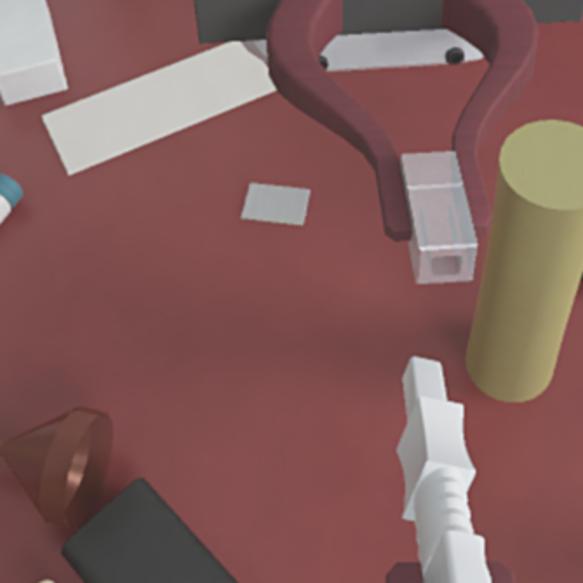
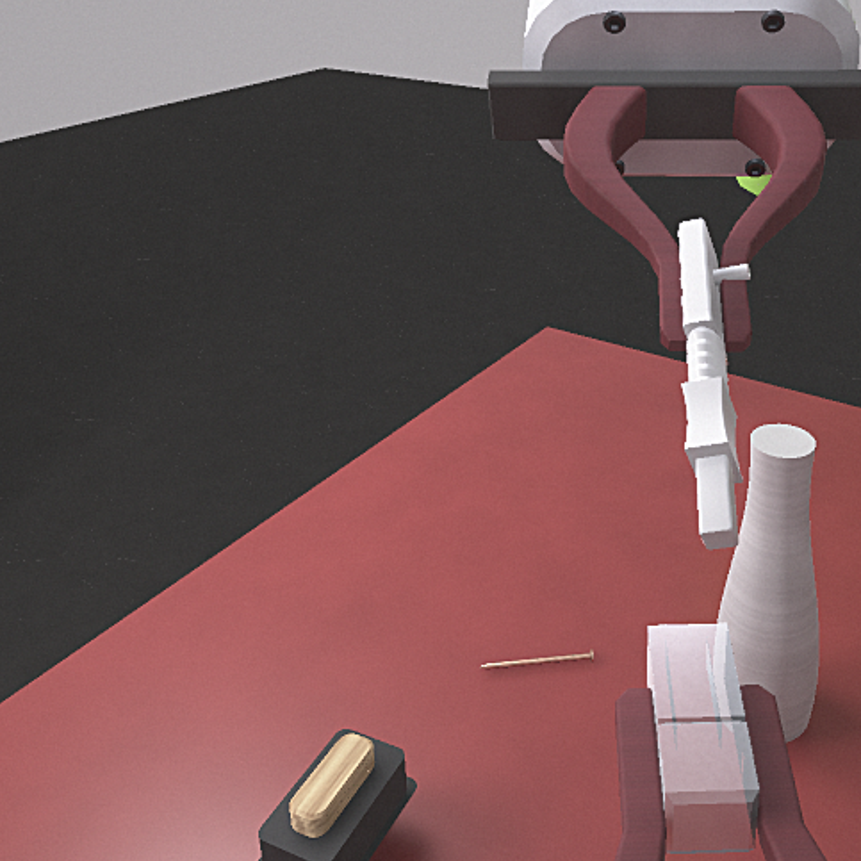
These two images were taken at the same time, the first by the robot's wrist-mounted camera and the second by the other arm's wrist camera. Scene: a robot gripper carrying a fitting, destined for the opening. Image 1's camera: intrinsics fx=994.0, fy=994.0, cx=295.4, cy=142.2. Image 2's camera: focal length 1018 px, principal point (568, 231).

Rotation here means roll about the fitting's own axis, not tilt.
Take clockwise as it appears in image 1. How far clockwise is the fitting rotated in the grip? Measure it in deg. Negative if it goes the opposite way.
16.7

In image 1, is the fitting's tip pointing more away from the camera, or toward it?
Away
